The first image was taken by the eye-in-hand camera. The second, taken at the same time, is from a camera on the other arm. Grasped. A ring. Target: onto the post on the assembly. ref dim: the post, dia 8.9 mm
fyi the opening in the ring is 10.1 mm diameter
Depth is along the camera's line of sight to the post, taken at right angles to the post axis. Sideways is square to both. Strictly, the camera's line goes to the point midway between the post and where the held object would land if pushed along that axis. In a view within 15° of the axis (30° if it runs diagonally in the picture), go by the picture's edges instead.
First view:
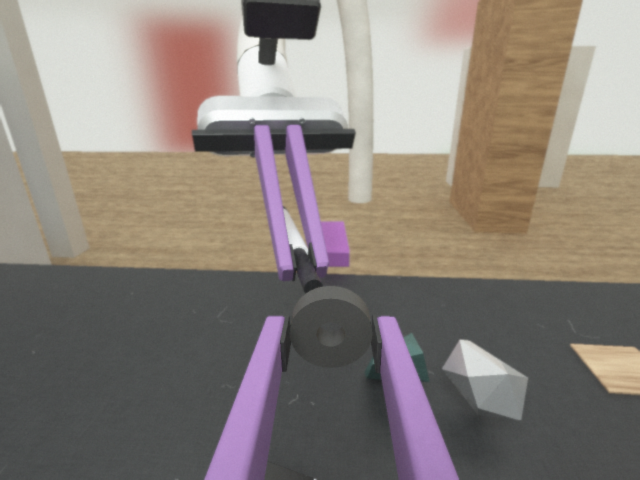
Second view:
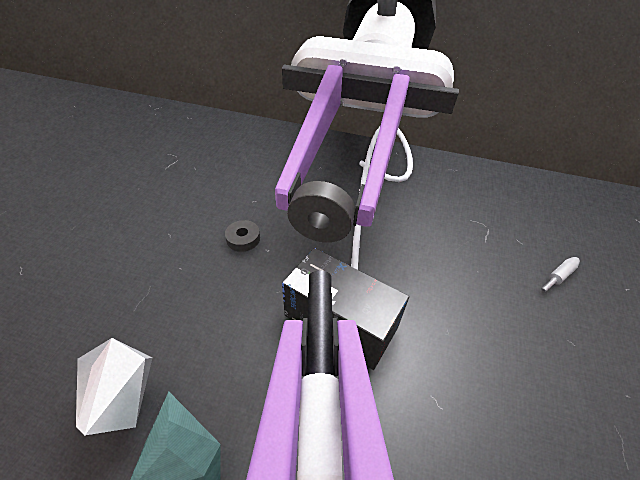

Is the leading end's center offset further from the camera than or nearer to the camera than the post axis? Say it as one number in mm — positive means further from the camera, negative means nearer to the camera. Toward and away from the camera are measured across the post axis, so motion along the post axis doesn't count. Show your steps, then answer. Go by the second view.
The second view: leading end at (318, 220), post at (319, 277)
The first view: leading end at (330, 319), post at (313, 288)
Let g be the gap along the axis, d the offset away from the second view's camera, and s the offset to the right in the second view
s ≈ -0.6 mm
In the second view it looks 24.6 mm out along the axis: 0.83 g - 0.56 d = 24.6
In the first view it looks 13.3 mm out along the axis: 0.51 g + 0.8 d - 0.31 s = 13.3
Solving: g = 28.5 mm, d = -1.7 mm
Answer: -1.7

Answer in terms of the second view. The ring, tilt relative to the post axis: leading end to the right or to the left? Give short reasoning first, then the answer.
Leading end at (318, 220)
10 mm back along its center line: (324, 205)
If it were straight, that would be at (318, 204)
The difference has a component of 5.5 px to the right
At about 2.19 px/mm, that's 5.5 / 2.19 = 2.5 mm
Its back end leans asin(2.5 / 10) = 14° that way, so its leading end points to the left
Answer: Left

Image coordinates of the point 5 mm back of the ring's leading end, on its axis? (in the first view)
(330, 327)

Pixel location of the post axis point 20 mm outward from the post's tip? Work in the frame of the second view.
(319, 237)

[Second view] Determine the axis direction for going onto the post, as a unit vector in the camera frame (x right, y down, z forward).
[0.00, 0.77, -0.64]

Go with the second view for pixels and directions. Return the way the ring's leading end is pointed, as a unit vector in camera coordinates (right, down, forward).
[-0.25, 0.73, -0.63]

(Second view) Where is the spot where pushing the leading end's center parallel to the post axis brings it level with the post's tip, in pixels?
(318, 274)

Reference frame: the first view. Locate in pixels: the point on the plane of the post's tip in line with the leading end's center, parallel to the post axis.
(314, 285)

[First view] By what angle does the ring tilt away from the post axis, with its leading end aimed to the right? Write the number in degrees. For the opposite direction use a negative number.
14

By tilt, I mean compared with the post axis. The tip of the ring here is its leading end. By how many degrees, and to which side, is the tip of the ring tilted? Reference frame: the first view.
14° to the right
